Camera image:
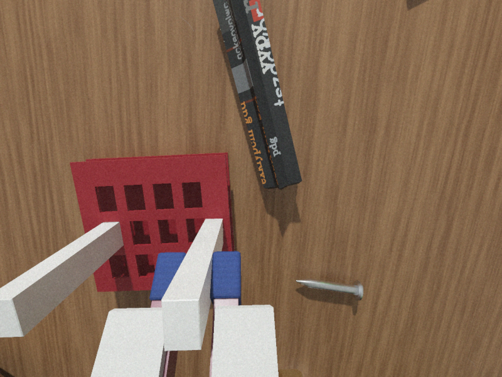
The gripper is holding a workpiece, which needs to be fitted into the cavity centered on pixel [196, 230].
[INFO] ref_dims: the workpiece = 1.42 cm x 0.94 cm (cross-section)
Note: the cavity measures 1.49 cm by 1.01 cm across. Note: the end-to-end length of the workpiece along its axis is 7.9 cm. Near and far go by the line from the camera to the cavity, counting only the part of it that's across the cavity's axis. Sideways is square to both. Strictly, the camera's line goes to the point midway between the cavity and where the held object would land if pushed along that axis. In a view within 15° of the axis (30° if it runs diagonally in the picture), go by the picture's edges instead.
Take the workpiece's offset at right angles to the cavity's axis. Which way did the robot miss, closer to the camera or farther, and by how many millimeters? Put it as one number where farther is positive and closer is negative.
-4.9 mm
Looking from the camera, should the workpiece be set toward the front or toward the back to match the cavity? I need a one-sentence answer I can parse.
It should be set toward the back.
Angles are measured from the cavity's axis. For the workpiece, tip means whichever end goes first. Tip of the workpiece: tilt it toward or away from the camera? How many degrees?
Toward, 6°
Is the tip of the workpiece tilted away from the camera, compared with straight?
Yes
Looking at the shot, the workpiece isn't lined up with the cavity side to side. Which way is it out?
Right
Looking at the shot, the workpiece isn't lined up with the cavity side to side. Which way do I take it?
Left
